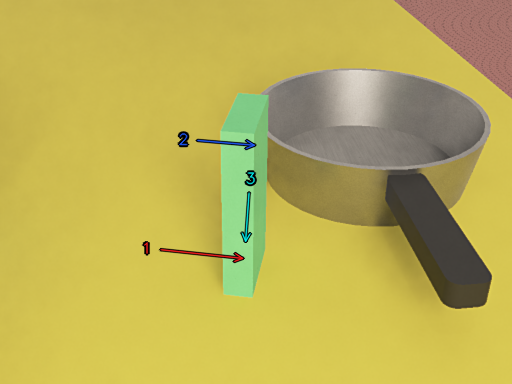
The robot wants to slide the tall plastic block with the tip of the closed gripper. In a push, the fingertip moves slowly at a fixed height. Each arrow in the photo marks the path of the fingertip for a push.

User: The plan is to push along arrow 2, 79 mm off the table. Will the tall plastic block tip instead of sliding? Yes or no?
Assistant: Yes
